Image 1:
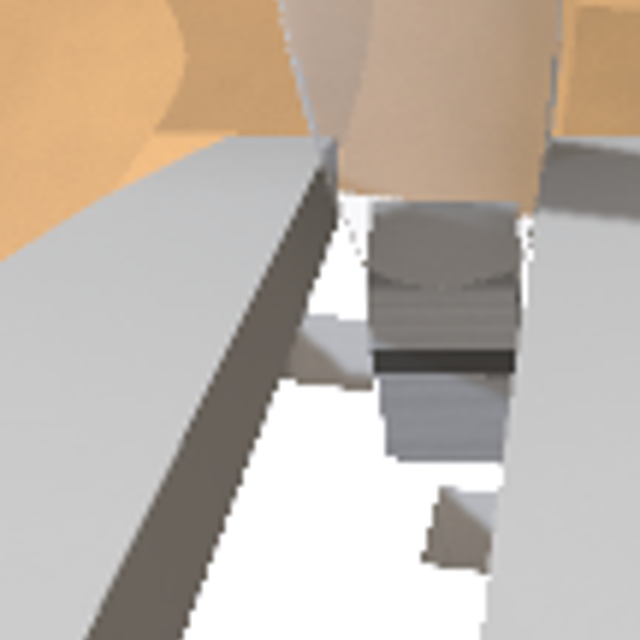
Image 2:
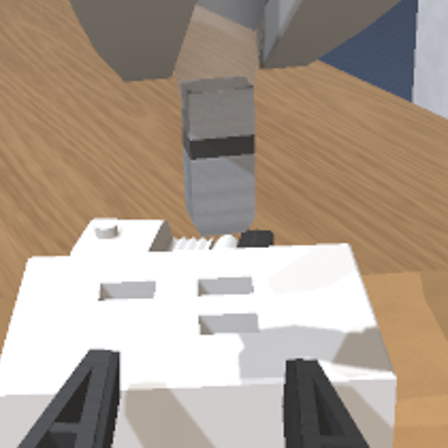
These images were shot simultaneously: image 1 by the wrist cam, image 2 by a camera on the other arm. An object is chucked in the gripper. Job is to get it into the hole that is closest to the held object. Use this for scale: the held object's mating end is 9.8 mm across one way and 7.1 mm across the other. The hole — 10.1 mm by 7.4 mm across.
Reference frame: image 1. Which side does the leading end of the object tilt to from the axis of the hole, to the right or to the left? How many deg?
0.3° left
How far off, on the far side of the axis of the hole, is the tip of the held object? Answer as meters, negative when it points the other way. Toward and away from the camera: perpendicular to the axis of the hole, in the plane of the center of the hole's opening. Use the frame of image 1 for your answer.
-0.0025
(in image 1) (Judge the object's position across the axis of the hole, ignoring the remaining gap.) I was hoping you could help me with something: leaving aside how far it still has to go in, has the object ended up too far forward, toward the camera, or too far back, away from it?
forward
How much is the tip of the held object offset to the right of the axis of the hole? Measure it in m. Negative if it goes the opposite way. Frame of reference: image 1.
-0.0018
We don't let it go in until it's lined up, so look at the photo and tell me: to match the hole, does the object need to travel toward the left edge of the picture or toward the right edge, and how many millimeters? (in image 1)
Toward the right edge, 1.8 mm
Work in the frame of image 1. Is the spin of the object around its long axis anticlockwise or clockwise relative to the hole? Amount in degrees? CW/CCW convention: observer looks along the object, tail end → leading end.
9.3° anticlockwise
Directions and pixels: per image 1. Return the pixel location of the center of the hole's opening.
(490, 532)
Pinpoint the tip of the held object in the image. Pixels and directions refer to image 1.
(458, 434)
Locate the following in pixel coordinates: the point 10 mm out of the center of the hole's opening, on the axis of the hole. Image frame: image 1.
(485, 465)
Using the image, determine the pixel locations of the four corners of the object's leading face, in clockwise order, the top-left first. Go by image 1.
(413, 405), (508, 405), (505, 465), (408, 464)
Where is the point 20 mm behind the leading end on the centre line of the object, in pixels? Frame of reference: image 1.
(444, 269)
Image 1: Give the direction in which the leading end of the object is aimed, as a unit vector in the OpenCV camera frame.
[-0.01, 0.70, 0.72]
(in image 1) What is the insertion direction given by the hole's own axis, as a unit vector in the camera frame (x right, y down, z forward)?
[0.00, 0.70, 0.71]
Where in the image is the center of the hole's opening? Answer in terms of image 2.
(228, 323)
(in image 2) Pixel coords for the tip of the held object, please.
(220, 228)
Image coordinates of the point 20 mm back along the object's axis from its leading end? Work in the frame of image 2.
(217, 103)
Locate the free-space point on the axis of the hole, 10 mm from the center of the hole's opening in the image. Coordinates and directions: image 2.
(227, 269)
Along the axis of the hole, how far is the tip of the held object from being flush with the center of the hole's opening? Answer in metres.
0.0184 m
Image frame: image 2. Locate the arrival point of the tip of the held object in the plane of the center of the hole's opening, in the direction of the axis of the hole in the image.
(223, 331)
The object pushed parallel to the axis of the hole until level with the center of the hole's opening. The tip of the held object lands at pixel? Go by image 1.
(471, 563)
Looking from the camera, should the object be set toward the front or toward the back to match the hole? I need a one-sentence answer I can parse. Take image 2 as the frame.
It should be set toward the back.
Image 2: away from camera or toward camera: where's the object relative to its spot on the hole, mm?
toward camera, 2.9 mm
